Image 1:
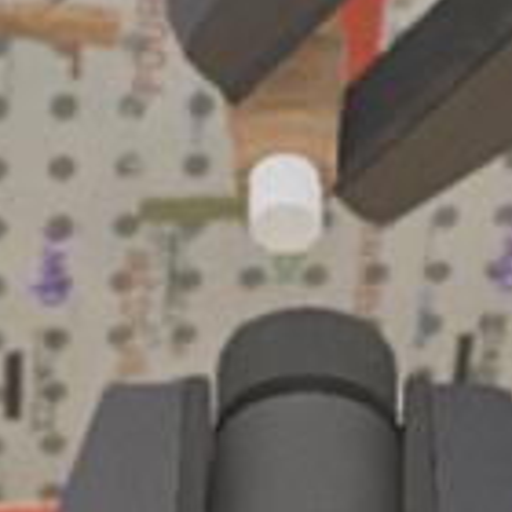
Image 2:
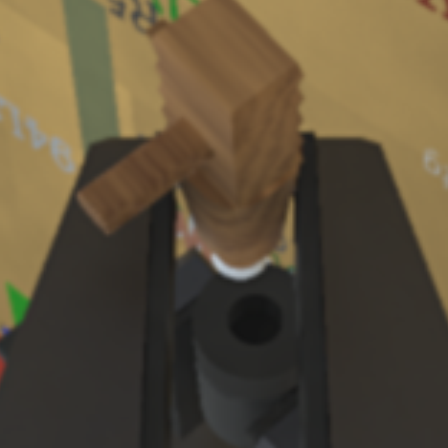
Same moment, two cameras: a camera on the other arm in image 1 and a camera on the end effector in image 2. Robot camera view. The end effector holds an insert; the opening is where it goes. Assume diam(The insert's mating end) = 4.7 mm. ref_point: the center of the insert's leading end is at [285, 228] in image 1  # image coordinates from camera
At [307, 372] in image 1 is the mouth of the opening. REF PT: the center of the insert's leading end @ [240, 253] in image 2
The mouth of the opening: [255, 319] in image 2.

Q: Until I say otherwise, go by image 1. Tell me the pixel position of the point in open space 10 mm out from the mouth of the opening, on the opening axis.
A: [307, 263]
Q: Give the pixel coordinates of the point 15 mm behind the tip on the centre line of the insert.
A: [282, 89]
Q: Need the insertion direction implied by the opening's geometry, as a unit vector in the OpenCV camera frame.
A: [0.00, 0.72, -0.70]
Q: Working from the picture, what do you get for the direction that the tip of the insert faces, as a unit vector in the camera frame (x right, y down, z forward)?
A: [0.02, 0.71, -0.70]
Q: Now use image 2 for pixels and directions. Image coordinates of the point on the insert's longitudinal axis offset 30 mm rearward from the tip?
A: [228, 72]
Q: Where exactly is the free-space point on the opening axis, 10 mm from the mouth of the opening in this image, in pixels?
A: [254, 277]
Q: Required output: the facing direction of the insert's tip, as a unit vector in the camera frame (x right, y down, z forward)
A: [0.05, 0.43, 0.90]
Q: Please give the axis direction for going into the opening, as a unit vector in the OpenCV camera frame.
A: [0.04, 0.41, 0.91]
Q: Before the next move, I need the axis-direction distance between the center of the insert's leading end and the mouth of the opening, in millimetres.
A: 13.2 mm
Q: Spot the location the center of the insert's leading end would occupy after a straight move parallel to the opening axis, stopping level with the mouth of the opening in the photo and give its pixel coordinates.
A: [242, 309]
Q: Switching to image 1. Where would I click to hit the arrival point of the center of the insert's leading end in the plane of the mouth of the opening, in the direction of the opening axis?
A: [283, 369]
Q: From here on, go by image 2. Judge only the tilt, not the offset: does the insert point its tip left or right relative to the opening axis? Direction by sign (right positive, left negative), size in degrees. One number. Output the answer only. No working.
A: 1
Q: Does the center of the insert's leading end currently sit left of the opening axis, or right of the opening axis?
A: Left
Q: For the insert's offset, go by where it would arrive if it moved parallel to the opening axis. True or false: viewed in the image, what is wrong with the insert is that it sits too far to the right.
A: False
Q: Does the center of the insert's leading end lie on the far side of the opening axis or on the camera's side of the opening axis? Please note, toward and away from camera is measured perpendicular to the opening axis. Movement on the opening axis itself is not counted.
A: Far side
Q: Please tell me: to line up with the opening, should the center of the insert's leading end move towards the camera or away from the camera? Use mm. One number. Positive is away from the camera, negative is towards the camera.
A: -1.0
